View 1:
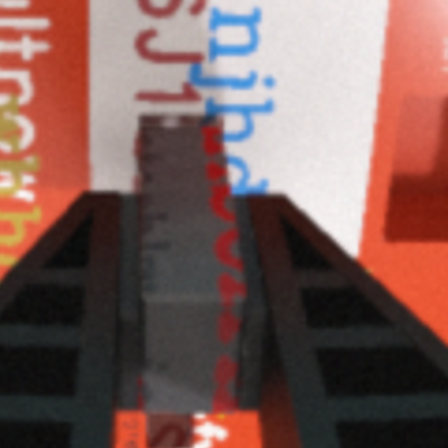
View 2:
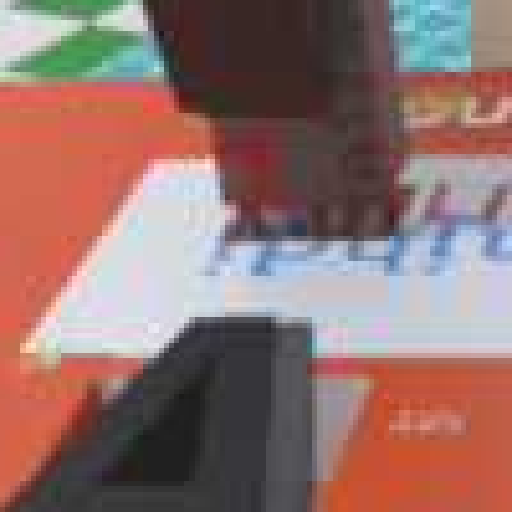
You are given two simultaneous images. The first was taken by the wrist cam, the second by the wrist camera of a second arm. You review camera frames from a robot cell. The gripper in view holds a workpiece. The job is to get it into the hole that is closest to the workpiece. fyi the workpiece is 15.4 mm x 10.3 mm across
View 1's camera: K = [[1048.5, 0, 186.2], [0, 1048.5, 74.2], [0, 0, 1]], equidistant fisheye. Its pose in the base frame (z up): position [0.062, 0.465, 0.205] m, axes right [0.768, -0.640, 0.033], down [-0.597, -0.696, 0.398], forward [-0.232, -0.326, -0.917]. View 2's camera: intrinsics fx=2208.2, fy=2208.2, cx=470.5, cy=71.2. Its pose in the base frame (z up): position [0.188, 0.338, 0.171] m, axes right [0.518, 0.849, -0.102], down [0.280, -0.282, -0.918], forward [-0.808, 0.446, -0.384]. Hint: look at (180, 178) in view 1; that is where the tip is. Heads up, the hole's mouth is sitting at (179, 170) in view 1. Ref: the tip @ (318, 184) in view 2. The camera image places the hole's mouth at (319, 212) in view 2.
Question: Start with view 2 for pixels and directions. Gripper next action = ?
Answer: It's lined up and straight, so slide it straight in.
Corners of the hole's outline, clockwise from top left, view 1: (137, 113), (225, 114), (219, 223), (135, 222)
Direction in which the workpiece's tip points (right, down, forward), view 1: [-0.03, -0.40, 0.92]
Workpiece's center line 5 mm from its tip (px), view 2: (311, 134)
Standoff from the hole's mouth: 0.003 m
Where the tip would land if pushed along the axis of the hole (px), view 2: (322, 212)
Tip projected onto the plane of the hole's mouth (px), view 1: (179, 168)
